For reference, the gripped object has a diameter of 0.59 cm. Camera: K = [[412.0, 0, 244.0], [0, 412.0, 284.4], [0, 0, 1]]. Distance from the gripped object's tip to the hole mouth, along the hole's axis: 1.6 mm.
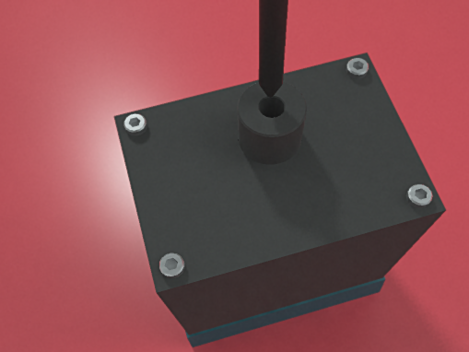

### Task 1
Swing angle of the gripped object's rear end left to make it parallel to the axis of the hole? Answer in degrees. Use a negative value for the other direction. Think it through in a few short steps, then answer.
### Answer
Leading end at (270, 94)
20 mm back along its center line: (273, 11)
If it were straight, that would be at (274, 20)
The difference has a component of 1.7 px left
At about 4.91 px/mm, that's 1.7 / 4.91 = 0.3 mm
Its rear end leans asin(0.3 / 20) = 1° that way, so its leading end points right
=> -1
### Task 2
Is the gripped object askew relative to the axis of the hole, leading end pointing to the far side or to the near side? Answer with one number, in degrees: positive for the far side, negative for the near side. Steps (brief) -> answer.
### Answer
Leading end at (270, 94)
20 mm back along its center line: (273, 11)
If it were straight, that would be at (274, 20)
The difference has a component of 10.2 px to the far side
At about 3.69 px/mm, that's 10.2 / 3.69 = 2.8 mm
Its rear end leans asin(2.8 / 20) = 8° that way, so its leading end points to the near side
=> -8
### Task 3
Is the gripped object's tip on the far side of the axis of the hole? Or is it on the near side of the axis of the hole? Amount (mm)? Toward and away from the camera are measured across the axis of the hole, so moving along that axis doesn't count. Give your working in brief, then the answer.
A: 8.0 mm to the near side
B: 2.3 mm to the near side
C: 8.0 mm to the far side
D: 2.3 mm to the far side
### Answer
Leading end at (270, 94), hole at (271, 106)
Gap along the axis ≈ 1.6 mm
Pushed straight in, it lands at (270, 98)
Its miss has a component of 7.6 px to the far side
Scale that way ≈ 3.25 px/mm
Offset = 7.6 / 3.25 = 2.3 mm
=> D
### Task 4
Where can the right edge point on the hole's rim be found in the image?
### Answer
(284, 107)
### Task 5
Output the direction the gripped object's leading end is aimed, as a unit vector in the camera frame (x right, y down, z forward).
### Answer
[0.03, 0.44, 0.90]
